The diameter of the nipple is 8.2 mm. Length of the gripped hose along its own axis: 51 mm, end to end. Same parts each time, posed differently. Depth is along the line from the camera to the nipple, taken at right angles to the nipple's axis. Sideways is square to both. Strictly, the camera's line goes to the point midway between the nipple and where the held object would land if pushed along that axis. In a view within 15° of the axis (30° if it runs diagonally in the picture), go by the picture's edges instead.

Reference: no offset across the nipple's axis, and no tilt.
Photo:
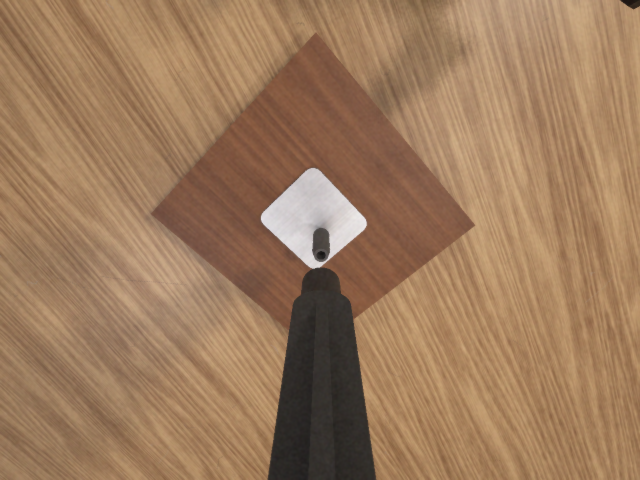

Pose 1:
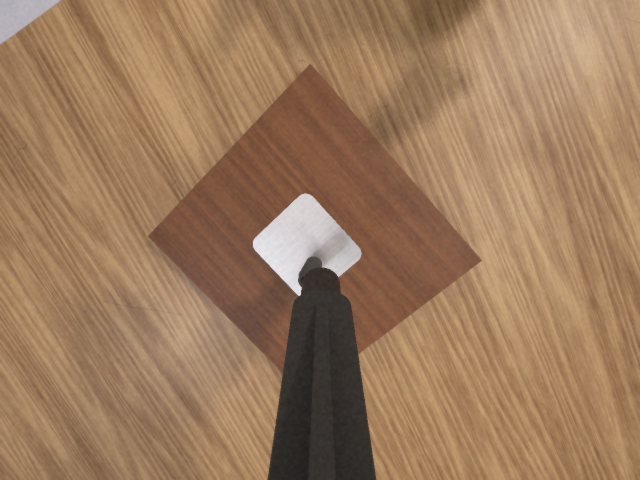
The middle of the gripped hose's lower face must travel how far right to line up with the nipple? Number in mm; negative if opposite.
-6
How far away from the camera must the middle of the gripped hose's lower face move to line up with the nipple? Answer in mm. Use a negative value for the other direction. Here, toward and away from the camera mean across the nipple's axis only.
6
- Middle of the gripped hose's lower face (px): [321, 284]
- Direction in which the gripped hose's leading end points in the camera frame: [0.00, -0.39, 0.92]

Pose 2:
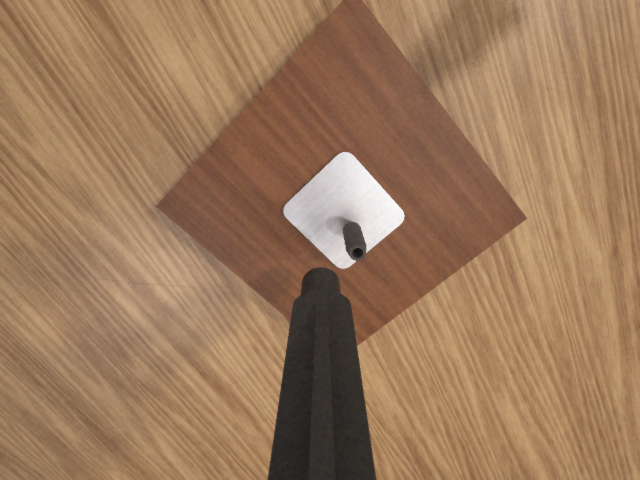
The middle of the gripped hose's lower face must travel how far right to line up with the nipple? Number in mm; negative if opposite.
15
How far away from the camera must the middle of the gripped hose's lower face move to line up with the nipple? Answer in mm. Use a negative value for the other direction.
-8
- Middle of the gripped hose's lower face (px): [320, 283]
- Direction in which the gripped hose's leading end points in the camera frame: [0.00, -0.39, 0.92]
